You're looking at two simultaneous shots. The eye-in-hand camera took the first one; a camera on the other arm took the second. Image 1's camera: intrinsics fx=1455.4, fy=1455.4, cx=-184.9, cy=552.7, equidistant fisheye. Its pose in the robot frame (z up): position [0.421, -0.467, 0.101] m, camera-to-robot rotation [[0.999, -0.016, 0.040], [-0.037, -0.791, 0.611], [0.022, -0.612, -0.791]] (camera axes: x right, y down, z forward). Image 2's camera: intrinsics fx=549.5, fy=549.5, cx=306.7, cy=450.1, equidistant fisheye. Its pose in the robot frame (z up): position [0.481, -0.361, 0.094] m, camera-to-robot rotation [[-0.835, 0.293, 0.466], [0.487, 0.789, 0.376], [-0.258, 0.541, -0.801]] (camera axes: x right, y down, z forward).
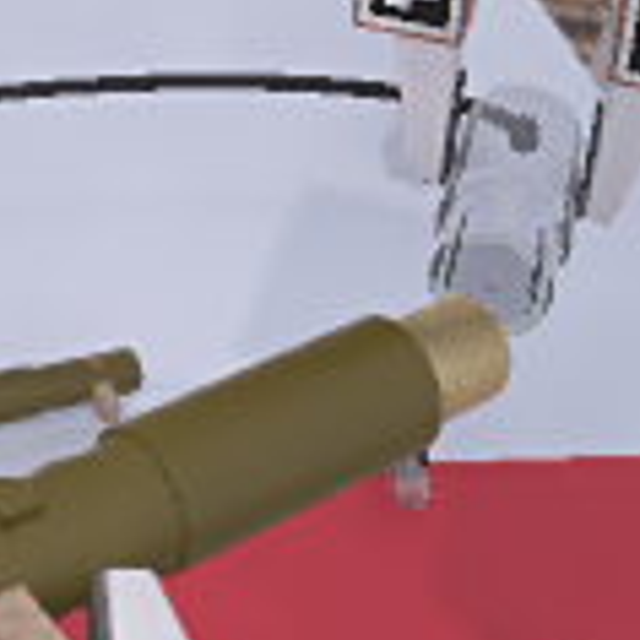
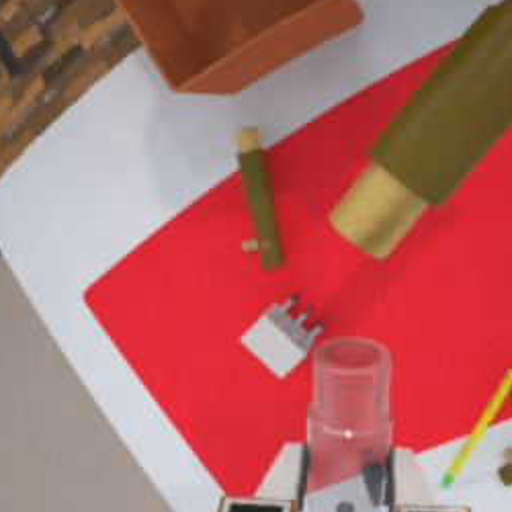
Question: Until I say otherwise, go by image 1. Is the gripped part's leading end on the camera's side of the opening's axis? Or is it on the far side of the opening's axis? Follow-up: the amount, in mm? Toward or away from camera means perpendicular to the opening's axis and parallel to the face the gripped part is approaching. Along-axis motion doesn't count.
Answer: 9.4 mm to the camera's side
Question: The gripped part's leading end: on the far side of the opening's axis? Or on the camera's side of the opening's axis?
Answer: Camera's side
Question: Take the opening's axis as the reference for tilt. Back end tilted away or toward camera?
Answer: away
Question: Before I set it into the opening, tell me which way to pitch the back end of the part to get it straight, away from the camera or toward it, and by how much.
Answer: Toward the camera by 3.2°
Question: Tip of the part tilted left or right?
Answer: Right
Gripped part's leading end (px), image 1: (473, 346)
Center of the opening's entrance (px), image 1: (491, 285)
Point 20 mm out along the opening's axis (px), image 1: (472, 361)
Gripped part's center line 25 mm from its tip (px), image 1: (325, 416)
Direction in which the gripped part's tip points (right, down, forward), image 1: [0.89, -0.39, 0.25]
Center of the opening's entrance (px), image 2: (352, 353)
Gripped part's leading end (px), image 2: (356, 237)
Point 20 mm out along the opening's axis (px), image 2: (355, 272)
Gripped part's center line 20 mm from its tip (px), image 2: (421, 157)
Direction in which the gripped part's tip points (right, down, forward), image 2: [-0.57, 0.63, 0.53]
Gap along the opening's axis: 30.8 mm
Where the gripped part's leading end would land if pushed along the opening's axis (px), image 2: (351, 373)
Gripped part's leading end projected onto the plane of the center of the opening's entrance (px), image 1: (502, 228)
